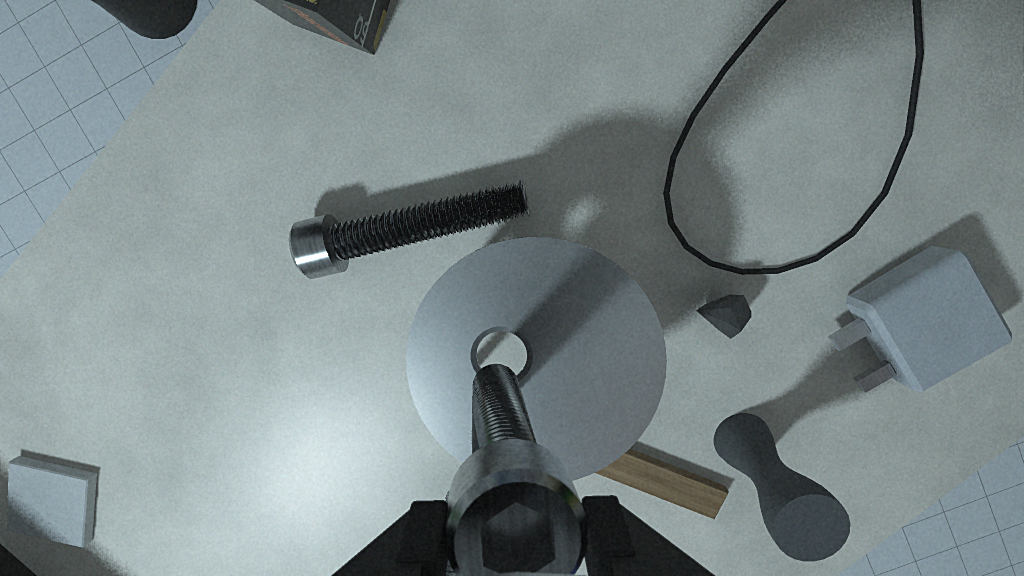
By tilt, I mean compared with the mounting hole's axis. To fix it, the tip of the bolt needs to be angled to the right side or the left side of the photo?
It needs to be angled to the right side.

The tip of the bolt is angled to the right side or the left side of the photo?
It is angled to the left side.

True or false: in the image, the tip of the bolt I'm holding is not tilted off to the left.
False

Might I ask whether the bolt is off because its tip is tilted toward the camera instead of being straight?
No

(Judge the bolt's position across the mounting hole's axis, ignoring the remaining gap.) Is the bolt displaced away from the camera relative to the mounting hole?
Yes

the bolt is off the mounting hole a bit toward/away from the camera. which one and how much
away, 9.8 mm
